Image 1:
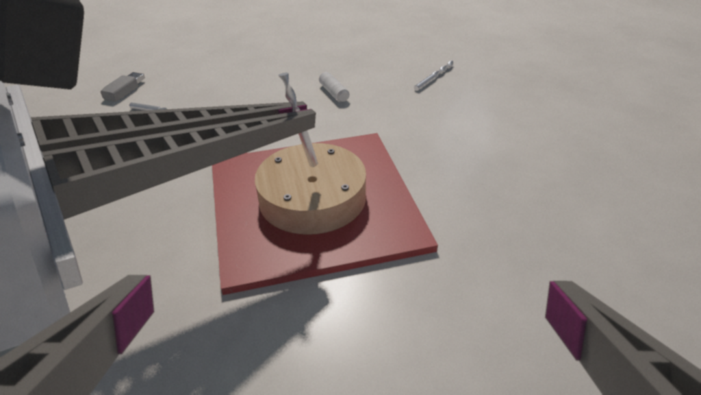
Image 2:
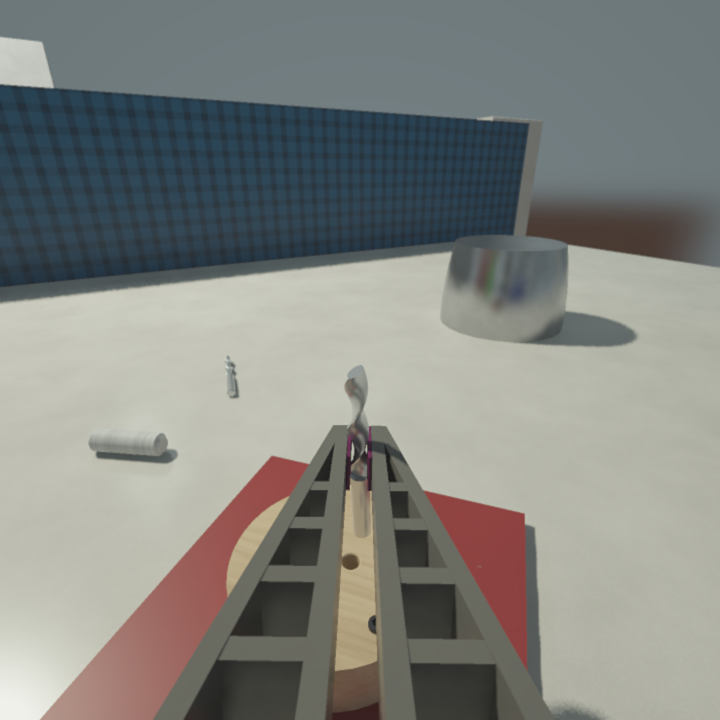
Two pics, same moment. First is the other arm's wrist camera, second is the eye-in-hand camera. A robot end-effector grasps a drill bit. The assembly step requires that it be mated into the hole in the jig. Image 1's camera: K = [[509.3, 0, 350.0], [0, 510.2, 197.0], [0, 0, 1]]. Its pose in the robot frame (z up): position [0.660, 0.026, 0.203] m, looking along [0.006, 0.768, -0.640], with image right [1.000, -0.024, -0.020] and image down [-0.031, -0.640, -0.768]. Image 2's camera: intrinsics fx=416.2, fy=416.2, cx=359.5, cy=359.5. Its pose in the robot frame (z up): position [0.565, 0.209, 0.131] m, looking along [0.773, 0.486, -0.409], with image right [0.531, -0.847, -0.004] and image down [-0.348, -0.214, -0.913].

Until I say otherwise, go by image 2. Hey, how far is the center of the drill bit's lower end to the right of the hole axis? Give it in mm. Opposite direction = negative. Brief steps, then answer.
Leading end at (362, 530), hole at (351, 561)
Gap along the axis ≈ 12.4 mm
Pushed straight in, it lands at (362, 561)
Its miss has a component of 11.1 px to the right
Scale that way ≈ 3.27 px/mm
Offset = 11.1 / 3.27 = 3.4 mm
=> 3.4
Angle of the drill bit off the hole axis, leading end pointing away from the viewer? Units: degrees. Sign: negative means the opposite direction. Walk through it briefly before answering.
If it were straight, the drill bit would be seen about 44° from end-on
It's seen about 32° from end-on
Its rear end leans 44 - 32 = 12° toward the viewer, so its leading end points away from the viewer
=> 12
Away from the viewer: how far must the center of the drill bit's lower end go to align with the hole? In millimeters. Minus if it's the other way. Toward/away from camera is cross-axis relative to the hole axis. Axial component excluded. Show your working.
Image 2: leading end at (362, 530), hole at (351, 561)
Image 1: leading end at (313, 164), hole at (312, 179)
Let g be the gap along the axis, d the offset away from image 2's camera, and s the offset to the right in image 2
s ≈ 3.4 mm
In image 2 it looks 8.0 mm out along the axis: 0.64 g + 0.76 d - 0.01 s = 8.0
In image 1 it looks 1.6 mm across the axis (right is positive): 0.88 d + 0.47 s = 1.6
Solving: g = 12.6 mm, d = 0.0 mm
=> 0.0
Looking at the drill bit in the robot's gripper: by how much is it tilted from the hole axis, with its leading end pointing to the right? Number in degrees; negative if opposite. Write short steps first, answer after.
Leading end at (362, 530)
50 mm back along its center line: (356, 403)
If it were straight, that would be at (361, 378)
The difference has a component of 5.6 px to the left
At about 4.27 px/mm, that's 5.6 / 4.27 = 1.3 mm
Its rear end leans asin(1.3 / 50) = 1° that way, so its leading end points to the right
=> 1
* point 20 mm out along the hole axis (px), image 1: (309, 150)
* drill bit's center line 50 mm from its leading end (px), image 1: (288, 89)
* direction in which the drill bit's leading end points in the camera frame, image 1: [0.20, 0.69, 0.69]
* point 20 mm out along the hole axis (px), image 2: (350, 511)
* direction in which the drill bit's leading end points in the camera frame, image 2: [0.03, 0.81, 0.58]
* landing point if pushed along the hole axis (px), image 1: (315, 182)
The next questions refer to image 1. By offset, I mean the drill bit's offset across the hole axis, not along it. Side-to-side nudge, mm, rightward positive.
-1.6 mm
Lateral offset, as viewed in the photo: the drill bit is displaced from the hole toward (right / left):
Right
